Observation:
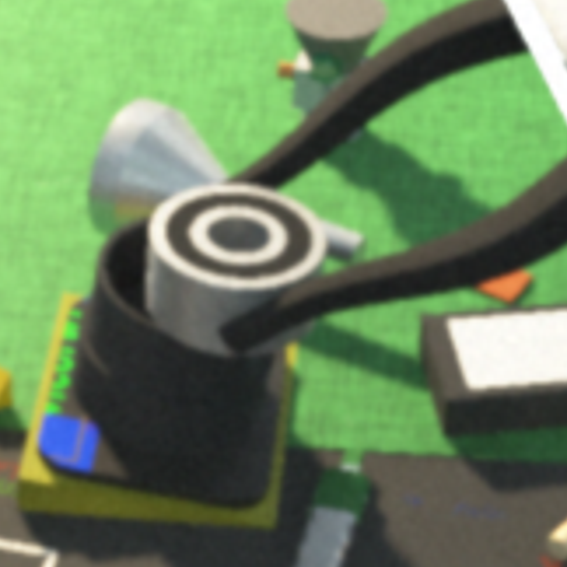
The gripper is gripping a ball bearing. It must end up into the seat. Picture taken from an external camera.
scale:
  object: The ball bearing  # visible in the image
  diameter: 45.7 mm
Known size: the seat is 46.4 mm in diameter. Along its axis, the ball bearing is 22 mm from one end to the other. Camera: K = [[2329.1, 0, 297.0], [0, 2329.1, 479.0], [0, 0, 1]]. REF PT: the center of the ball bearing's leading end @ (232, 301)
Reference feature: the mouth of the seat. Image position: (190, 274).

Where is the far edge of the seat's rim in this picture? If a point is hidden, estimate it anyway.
(202, 223)
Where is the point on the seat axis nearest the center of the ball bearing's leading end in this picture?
(195, 251)
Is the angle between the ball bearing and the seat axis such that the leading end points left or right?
right
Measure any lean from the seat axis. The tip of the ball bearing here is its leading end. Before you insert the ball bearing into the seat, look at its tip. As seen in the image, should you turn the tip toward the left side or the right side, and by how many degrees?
The left side, 6 degrees
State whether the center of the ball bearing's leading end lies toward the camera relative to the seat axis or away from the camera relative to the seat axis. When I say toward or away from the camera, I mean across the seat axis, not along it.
toward
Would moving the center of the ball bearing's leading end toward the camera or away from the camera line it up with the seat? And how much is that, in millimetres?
away, 17.6 mm
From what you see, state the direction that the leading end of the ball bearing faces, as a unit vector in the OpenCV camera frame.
[-0.09, 0.75, 0.66]
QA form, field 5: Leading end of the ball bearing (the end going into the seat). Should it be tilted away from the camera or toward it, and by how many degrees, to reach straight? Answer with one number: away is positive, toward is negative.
2°
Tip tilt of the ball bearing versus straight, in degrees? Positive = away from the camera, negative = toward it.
-2°
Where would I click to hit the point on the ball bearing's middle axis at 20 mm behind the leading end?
(238, 240)
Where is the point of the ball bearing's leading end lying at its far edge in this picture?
(243, 252)
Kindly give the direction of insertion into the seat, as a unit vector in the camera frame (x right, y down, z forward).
[-0.19, 0.70, 0.69]
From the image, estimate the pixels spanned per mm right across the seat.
3.7
